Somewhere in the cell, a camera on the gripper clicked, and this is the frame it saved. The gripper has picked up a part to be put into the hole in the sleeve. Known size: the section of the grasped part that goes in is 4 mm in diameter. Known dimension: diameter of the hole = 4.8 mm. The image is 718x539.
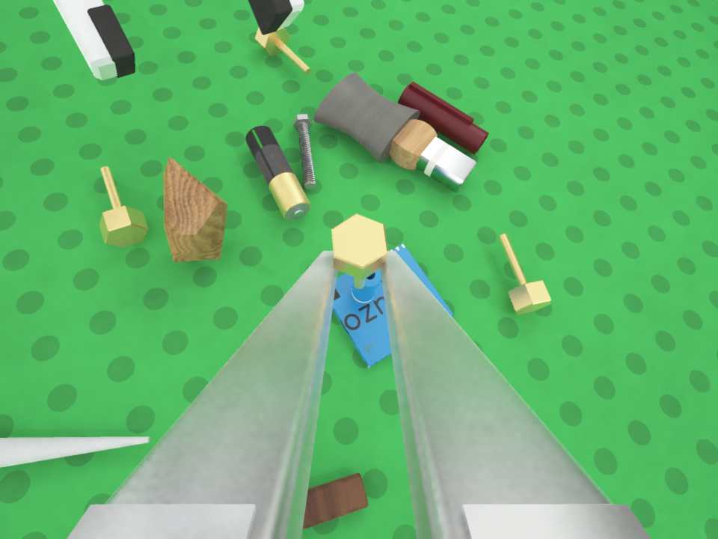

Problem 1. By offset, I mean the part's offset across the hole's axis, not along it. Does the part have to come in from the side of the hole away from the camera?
No

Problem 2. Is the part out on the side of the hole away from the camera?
No

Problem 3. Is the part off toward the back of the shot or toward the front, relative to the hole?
Toward the front

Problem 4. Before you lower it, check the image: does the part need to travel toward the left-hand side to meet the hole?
No

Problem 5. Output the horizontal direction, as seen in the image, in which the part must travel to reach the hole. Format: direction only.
right

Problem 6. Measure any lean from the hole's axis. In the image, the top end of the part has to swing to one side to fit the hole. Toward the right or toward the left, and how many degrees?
Toward the right, 6°

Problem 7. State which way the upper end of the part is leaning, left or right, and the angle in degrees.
Left, 6 degrees

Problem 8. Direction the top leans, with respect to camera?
Toward the camera.

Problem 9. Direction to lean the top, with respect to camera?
Away from the camera.
